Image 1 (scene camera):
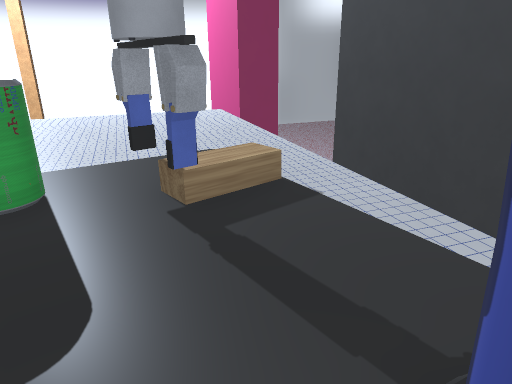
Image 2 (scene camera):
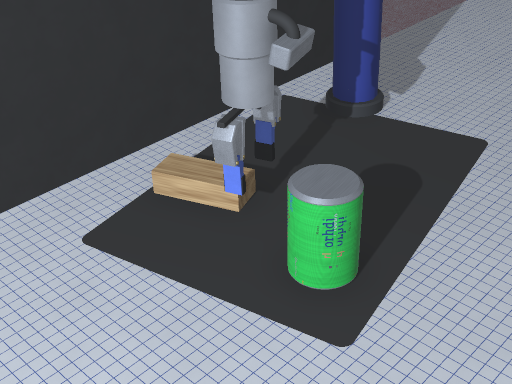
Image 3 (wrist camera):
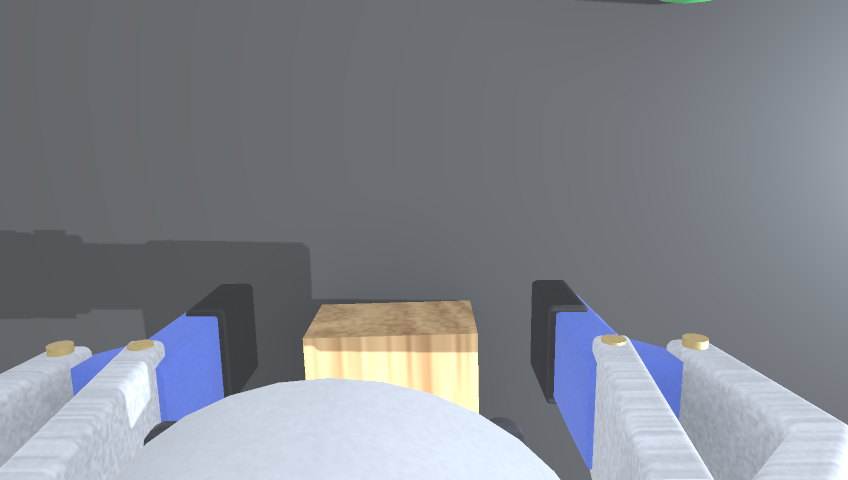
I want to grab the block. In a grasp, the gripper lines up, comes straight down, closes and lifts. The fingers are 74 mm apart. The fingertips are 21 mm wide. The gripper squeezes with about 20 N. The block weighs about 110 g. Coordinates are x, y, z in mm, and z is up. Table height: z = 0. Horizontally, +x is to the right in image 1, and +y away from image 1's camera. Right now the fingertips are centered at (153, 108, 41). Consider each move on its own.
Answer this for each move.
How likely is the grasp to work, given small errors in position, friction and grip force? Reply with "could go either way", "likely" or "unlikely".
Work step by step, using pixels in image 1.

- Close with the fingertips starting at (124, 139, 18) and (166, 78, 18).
Open fingertips: (143, 171) and (171, 191)
Their height above the table: 18 mm
Way in: clear.
The fingers overlap it by 14 mm from their tips.
They meet a corner or a slope.
That's too steep for friction to hold.
Answer: unlikely

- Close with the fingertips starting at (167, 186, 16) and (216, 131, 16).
Open fingertips: (193, 160) and (233, 174)
Their height above the table: 16 mm
Way in: a finger hits the block at (241, 157).
Answer: unlikely
